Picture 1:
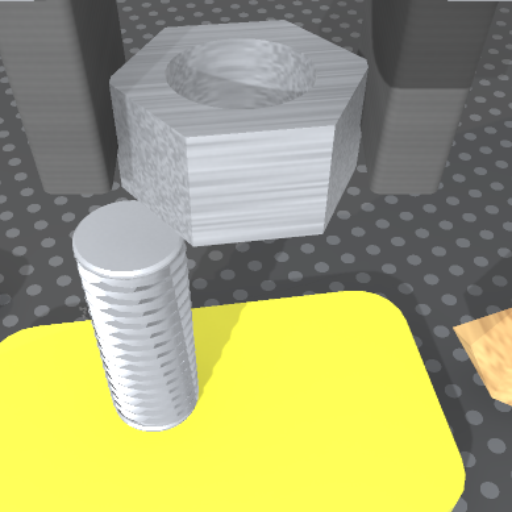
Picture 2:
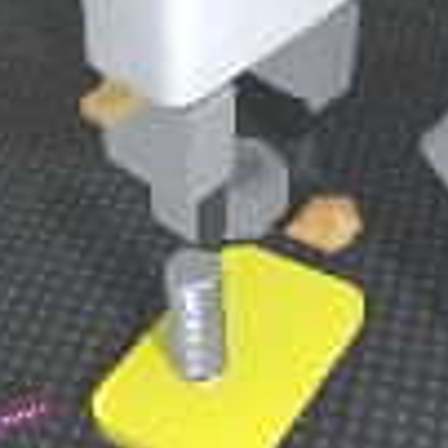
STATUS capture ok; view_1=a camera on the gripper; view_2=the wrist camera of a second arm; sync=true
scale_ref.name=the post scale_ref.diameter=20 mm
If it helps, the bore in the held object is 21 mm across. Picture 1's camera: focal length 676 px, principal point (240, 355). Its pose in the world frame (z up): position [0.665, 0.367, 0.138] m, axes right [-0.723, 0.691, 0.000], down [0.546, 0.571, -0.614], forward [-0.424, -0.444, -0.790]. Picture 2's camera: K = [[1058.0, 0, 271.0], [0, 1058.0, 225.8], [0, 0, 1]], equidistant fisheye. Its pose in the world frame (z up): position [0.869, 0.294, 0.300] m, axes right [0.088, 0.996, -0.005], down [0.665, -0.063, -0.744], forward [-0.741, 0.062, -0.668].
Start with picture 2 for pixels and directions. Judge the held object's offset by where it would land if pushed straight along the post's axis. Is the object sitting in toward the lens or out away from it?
out
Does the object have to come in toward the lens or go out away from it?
in
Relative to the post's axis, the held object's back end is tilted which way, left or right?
left
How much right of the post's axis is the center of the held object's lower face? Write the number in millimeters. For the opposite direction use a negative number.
14.3
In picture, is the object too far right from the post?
Yes
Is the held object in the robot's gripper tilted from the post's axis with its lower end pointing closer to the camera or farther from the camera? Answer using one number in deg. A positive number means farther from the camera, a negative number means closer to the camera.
-3
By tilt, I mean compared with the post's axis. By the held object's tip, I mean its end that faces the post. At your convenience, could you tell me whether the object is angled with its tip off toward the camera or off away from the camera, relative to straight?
Toward
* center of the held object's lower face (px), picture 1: (241, 177)
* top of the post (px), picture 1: (127, 234)
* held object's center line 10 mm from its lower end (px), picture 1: (241, 118)
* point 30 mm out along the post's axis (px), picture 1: (98, 69)
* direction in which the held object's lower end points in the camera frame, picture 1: [0.00, 0.67, 0.74]
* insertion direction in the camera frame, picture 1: [0.00, 0.61, 0.79]
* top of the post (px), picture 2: (193, 266)
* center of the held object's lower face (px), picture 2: (233, 208)
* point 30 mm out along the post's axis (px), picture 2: (187, 197)
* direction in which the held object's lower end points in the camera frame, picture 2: [0.06, 0.77, 0.63]
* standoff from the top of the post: 12.8 mm
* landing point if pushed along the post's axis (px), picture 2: (234, 236)
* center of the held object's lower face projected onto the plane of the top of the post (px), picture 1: (241, 239)
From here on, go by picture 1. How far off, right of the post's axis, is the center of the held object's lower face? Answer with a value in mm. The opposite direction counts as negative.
19.3
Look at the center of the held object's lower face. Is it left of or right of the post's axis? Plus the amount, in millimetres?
19.3 mm right
